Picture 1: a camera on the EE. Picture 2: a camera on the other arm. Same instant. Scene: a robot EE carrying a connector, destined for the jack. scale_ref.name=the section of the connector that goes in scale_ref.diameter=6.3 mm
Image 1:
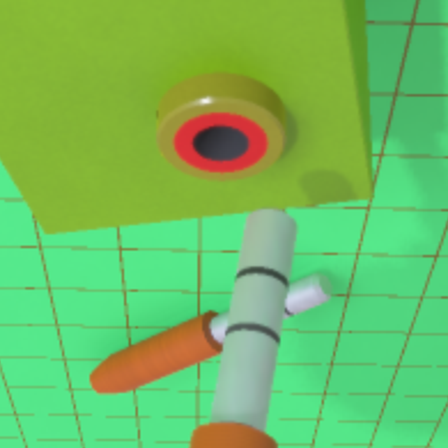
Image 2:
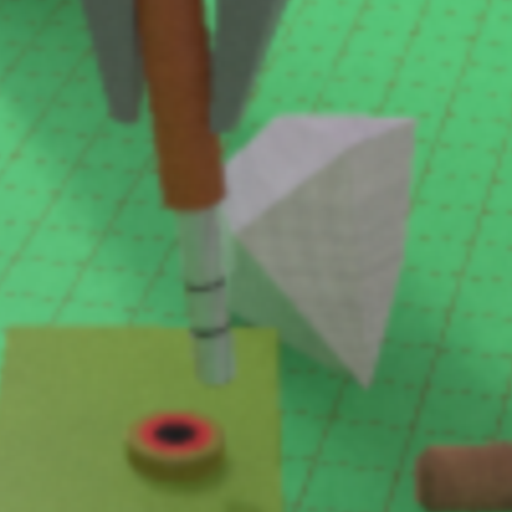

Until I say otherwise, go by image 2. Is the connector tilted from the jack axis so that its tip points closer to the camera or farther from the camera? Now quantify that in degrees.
2 degrees closer
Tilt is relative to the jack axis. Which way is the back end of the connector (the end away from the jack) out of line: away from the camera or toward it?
Away from the camera
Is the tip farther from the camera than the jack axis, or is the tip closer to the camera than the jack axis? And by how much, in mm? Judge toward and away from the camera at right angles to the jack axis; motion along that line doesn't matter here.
1.4 mm closer
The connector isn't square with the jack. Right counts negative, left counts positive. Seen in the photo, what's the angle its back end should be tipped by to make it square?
-8°
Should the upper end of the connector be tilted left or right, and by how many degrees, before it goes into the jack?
Right, 8 degrees
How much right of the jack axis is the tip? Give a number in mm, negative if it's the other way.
6.2
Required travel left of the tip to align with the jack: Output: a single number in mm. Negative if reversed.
6.2
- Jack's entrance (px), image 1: (220, 143)
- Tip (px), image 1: (272, 218)
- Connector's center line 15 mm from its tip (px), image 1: (254, 325)
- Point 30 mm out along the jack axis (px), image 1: (218, 358)
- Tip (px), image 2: (216, 379)
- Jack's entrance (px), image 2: (175, 433)
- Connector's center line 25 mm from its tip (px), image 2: (198, 229)
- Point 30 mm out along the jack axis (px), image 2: (179, 262)
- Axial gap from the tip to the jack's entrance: 10.8 mm
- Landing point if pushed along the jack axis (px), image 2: (214, 439)
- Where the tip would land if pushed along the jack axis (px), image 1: (272, 144)
